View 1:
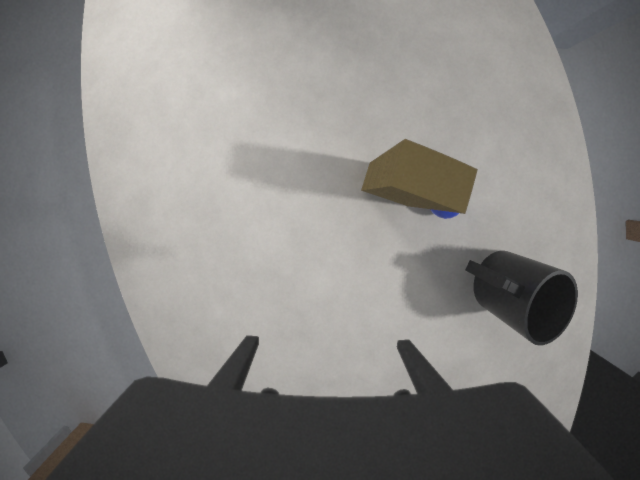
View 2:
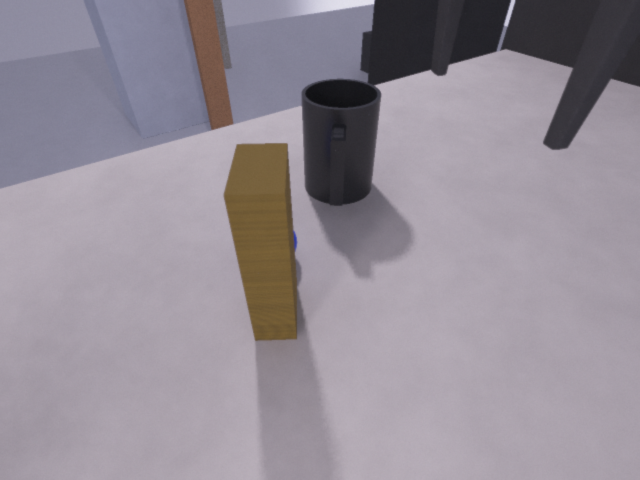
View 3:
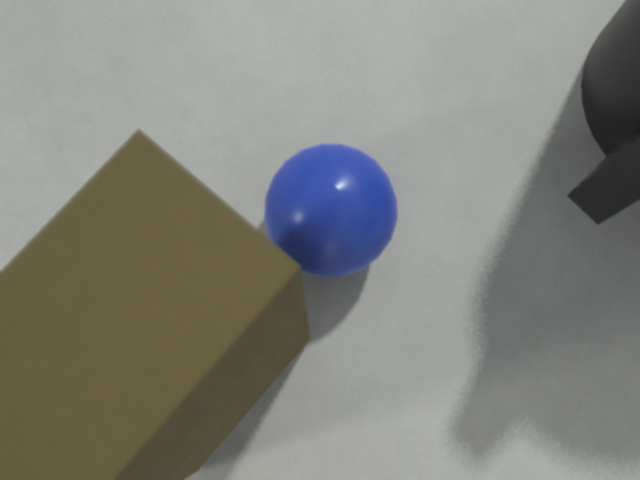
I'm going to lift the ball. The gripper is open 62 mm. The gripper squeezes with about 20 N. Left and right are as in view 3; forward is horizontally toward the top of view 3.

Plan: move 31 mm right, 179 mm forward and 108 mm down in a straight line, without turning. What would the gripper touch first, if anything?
Nothing
